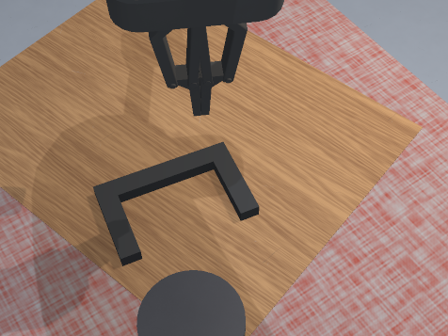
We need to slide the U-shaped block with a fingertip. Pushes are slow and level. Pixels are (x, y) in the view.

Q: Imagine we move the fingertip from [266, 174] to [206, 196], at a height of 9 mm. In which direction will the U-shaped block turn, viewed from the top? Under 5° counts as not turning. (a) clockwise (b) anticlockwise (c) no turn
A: a
